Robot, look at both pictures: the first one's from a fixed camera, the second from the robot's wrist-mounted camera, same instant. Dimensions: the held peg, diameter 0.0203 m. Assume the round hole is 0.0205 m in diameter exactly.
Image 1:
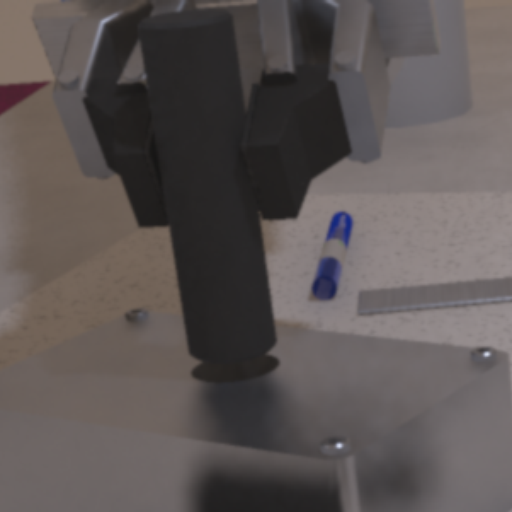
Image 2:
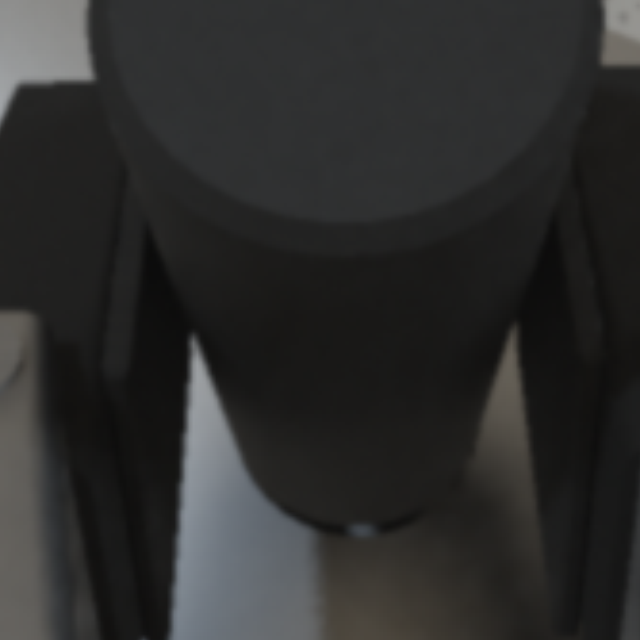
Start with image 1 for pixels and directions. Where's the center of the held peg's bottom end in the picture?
(233, 350)
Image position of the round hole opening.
(235, 367)
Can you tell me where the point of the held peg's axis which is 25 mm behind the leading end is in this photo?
(217, 243)
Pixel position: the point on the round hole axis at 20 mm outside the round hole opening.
(223, 283)
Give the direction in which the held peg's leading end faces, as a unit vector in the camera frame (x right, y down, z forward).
[0.08, 0.92, 0.39]
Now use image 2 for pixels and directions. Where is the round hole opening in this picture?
(356, 406)
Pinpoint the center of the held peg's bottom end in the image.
(354, 395)
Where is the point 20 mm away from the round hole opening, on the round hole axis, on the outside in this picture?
(355, 349)
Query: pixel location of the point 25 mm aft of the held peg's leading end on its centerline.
(352, 316)
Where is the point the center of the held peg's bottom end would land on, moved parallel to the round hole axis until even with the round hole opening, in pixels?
(354, 405)
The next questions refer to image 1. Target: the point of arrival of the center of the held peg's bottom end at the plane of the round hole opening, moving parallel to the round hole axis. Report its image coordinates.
(236, 367)
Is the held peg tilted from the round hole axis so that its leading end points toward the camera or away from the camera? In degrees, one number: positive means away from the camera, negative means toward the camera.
0.1
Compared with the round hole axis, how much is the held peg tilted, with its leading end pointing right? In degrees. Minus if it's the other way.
0.1
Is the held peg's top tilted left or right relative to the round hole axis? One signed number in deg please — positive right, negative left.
-0.1
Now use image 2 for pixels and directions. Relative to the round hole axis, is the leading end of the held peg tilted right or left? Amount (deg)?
0.1° left
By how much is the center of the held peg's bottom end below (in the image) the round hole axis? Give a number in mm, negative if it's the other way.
0
